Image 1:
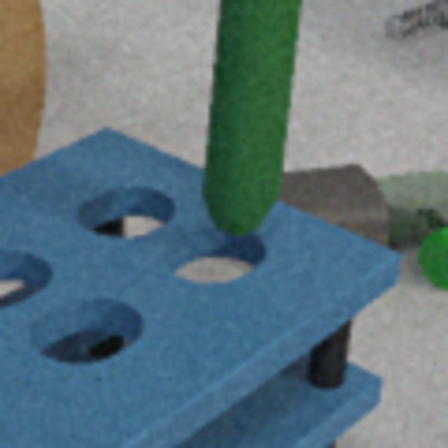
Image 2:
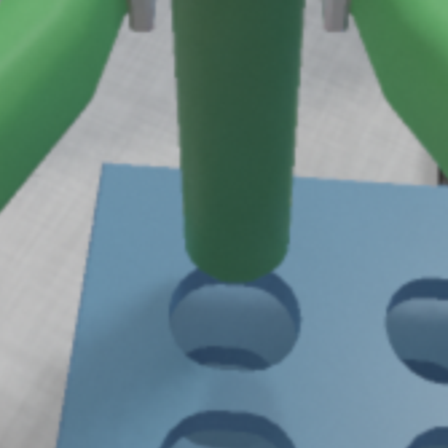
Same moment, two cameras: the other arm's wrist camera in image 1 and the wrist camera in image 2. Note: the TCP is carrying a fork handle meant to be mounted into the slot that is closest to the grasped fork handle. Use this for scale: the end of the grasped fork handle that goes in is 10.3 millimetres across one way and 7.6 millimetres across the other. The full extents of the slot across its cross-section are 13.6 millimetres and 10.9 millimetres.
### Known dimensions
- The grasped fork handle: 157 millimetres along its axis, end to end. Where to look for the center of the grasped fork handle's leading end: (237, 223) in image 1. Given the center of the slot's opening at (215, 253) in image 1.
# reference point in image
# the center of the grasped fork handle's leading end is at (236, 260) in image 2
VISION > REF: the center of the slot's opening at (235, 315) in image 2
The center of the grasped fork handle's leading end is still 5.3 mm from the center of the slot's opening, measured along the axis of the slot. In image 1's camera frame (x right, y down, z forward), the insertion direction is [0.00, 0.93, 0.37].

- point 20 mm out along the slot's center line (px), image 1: (223, 106)
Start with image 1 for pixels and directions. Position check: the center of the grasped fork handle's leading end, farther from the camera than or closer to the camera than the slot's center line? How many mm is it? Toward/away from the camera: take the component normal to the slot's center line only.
closer, 1.6 mm
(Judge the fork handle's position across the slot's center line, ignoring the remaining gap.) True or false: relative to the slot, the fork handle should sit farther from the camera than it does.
True
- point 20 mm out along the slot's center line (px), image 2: (250, 207)
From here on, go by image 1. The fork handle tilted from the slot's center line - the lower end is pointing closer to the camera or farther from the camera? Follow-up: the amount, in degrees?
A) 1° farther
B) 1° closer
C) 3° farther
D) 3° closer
D
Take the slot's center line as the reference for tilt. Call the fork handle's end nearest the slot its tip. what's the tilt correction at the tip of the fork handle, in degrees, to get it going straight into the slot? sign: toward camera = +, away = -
-3°
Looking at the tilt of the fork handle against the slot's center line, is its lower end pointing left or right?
left
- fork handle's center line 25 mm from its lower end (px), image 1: (258, 25)
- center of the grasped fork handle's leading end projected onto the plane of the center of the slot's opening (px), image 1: (235, 261)
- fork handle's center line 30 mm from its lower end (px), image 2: (237, 71)
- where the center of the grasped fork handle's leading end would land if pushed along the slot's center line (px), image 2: (233, 286)
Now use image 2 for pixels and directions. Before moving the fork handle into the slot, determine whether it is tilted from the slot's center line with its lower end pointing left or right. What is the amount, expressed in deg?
right, 4°
